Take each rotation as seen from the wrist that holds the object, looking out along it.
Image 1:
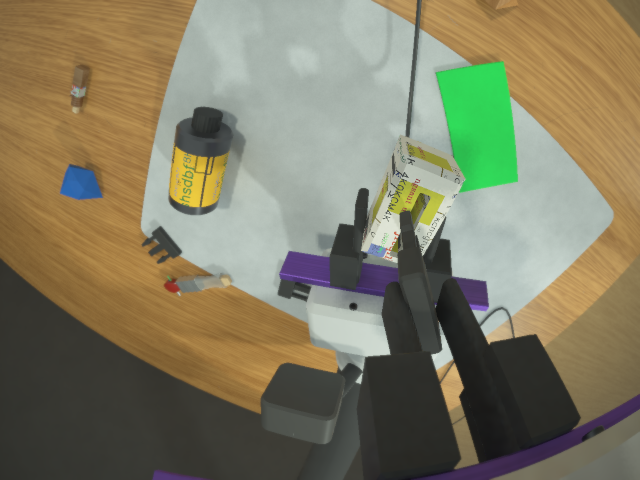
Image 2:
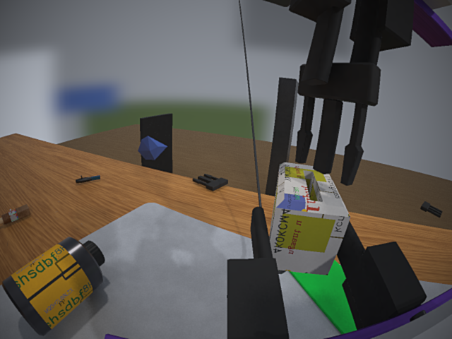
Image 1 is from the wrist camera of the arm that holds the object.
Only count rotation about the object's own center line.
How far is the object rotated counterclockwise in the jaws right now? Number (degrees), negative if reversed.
+22
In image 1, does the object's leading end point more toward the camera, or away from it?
away
